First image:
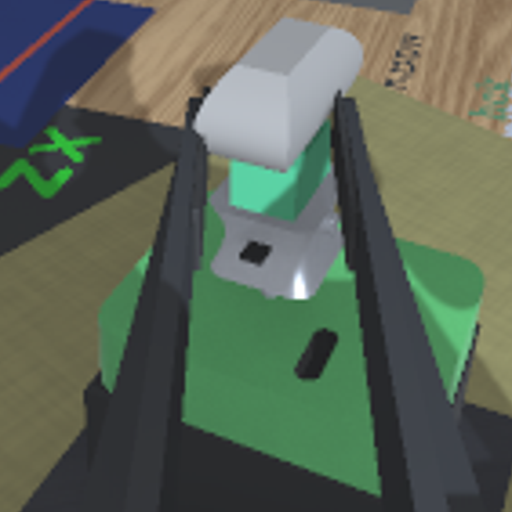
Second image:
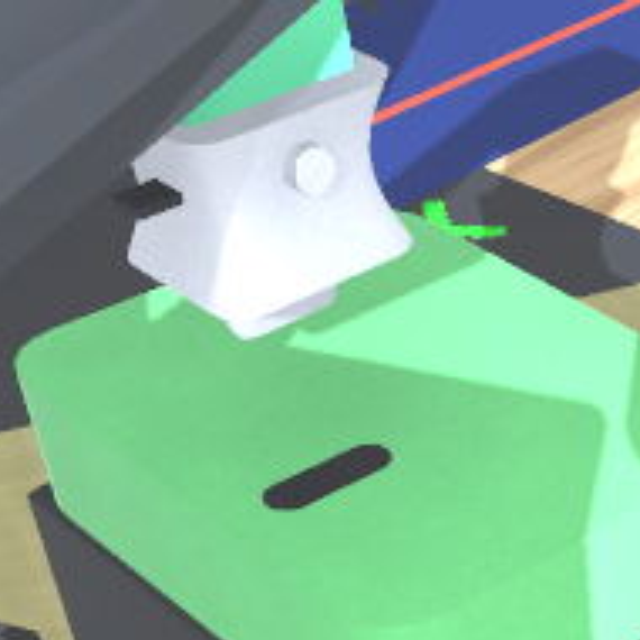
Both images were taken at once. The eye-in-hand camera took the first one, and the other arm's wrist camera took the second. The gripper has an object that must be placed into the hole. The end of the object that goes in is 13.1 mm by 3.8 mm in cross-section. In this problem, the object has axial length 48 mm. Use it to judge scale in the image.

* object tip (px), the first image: (278, 279)
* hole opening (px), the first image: (317, 354)
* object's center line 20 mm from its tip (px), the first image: (281, 190)
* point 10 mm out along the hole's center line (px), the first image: (321, 312)
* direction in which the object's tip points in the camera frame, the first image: [-0.02, 0.85, 0.52]
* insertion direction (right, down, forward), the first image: [-0.06, 0.86, 0.51]
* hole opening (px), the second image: (328, 476)
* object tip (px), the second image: (284, 314)
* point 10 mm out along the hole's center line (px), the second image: (313, 378)
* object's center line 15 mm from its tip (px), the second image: (249, 148)
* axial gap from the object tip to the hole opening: 10.6 mm
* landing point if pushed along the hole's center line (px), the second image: (301, 418)
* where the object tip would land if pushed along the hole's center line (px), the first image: (275, 322)
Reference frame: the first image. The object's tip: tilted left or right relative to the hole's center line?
right
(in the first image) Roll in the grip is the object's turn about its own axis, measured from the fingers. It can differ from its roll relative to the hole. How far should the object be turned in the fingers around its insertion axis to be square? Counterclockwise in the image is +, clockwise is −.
24°
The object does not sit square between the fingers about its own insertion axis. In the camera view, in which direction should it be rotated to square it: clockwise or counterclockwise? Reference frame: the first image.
Counterclockwise
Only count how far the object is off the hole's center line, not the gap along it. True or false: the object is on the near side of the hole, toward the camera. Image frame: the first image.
False
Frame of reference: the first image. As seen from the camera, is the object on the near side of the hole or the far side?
far
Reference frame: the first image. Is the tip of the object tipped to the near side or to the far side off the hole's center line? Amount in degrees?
1 degree to the far side
